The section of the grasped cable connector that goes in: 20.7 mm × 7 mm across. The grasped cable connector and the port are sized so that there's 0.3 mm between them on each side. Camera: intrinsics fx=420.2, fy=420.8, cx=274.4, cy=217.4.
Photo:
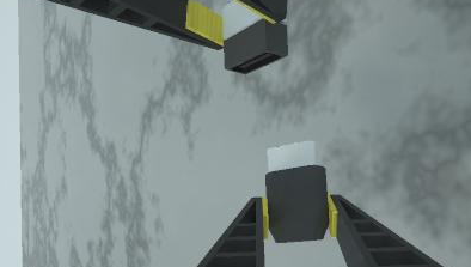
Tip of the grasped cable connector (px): [293, 146]
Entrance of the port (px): [255, 63]
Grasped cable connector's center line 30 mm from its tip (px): [297, 222]
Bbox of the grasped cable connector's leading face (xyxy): [265, 139, 320, 152]
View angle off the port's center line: 70 degrees
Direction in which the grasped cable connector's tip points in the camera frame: [-0.06, -0.99, 0.11]
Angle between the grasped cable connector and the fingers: 61 degrees
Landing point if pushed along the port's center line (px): [290, 73]

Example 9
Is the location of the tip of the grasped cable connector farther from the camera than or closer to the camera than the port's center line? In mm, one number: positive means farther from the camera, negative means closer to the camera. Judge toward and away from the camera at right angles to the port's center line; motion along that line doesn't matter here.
12.3

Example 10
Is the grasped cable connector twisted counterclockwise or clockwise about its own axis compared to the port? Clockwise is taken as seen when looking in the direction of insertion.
Clockwise

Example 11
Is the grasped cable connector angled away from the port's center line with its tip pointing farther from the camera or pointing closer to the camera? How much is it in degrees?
Farther, 6 degrees

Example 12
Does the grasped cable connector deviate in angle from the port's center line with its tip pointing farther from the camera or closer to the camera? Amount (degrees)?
Farther, 6 degrees

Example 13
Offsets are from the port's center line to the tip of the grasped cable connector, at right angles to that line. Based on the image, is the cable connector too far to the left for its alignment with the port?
No

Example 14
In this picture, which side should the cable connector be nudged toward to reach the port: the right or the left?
It should be nudged toward the left.

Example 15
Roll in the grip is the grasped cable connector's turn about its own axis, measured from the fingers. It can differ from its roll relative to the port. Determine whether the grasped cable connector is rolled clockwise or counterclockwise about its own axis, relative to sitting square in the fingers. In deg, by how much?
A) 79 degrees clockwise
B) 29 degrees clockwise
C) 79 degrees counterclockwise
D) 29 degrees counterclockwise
D
